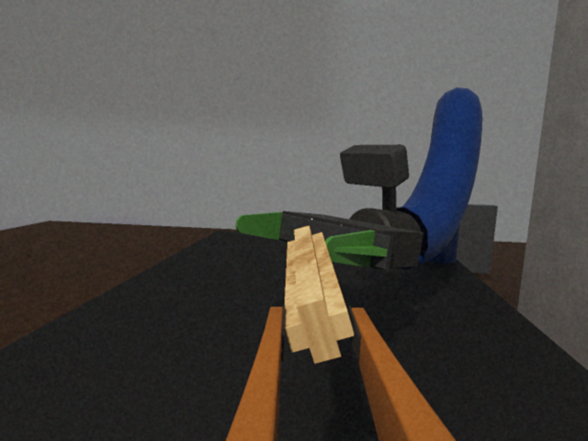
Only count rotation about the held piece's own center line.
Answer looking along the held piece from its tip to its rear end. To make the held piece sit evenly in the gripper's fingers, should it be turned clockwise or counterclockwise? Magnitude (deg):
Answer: 17.7° counterclockwise
